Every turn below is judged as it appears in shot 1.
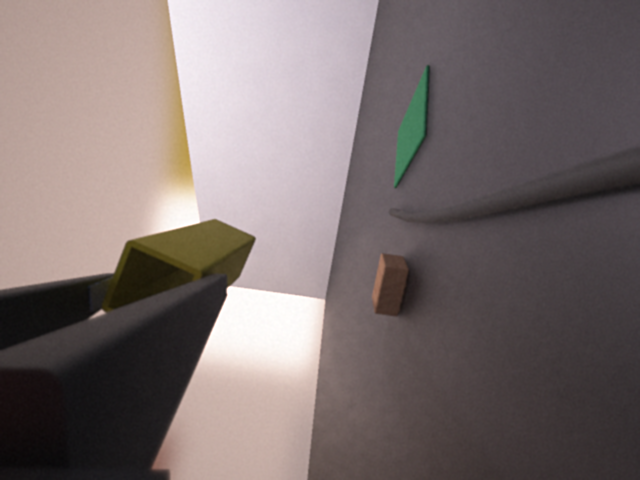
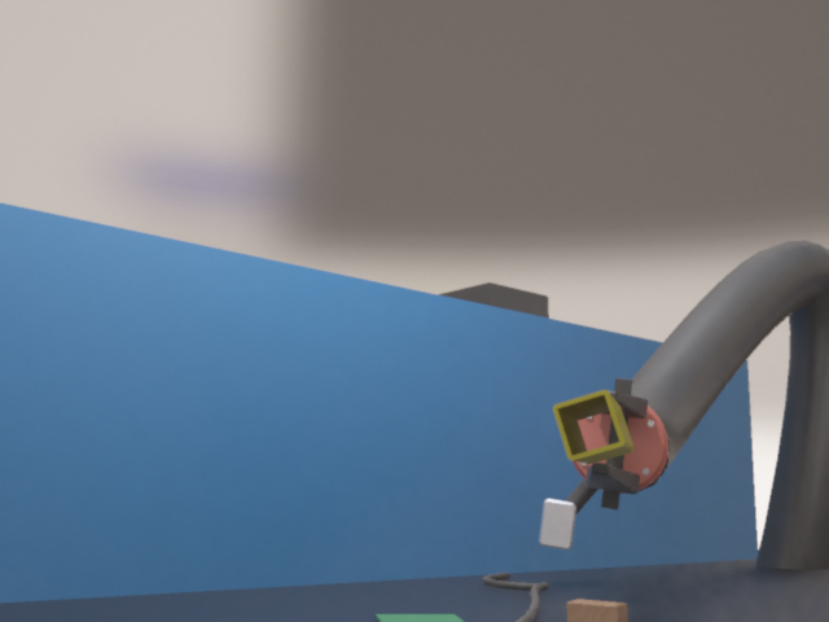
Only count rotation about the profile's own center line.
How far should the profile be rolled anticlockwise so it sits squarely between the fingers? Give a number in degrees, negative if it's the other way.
24
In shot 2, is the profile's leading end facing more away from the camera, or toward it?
Toward
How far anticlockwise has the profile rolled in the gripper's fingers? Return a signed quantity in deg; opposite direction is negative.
-24
